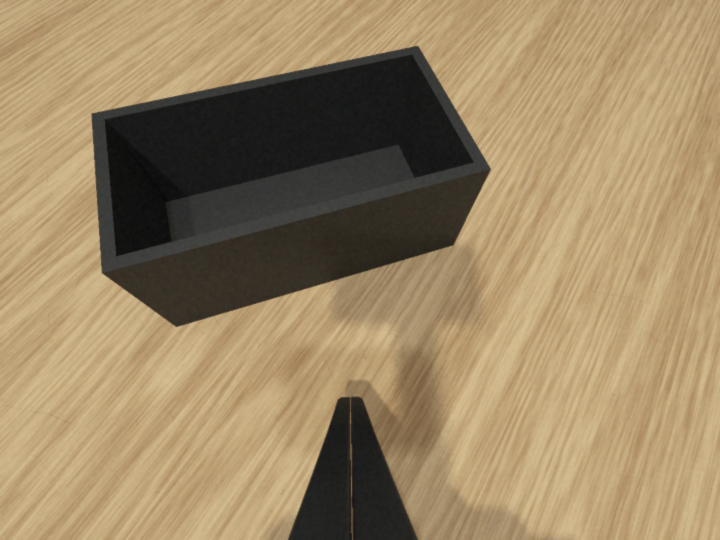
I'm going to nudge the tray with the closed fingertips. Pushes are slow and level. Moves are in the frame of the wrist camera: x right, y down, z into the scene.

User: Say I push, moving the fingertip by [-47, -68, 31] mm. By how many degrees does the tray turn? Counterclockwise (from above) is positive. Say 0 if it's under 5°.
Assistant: -32

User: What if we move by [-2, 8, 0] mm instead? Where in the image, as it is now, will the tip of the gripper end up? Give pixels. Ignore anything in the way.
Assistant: [345, 427]
